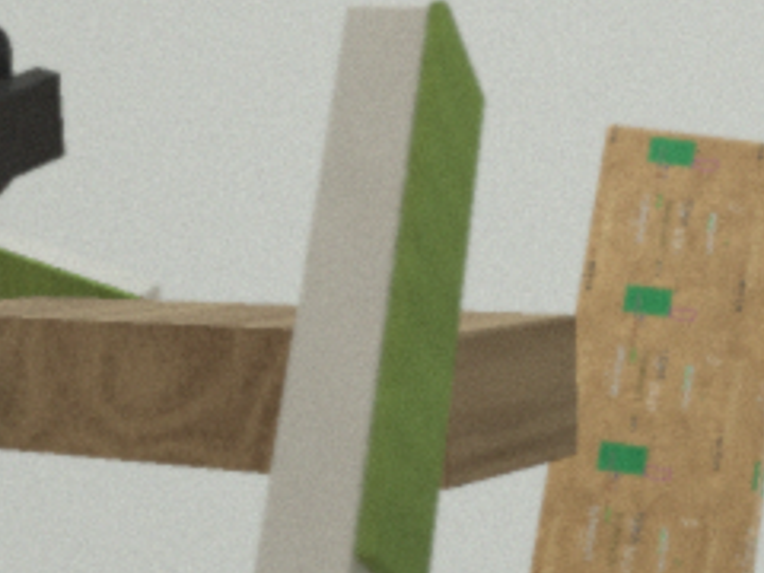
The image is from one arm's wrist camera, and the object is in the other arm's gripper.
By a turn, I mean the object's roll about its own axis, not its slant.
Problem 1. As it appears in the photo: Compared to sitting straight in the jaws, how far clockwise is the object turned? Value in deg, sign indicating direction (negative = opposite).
19
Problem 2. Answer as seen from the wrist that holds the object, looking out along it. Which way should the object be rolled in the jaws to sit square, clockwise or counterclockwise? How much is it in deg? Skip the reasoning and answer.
Clockwise, 19 deg
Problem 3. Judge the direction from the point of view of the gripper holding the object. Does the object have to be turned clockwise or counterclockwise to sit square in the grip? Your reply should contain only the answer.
Clockwise
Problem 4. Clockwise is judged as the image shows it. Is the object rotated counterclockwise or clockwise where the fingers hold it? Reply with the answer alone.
Clockwise
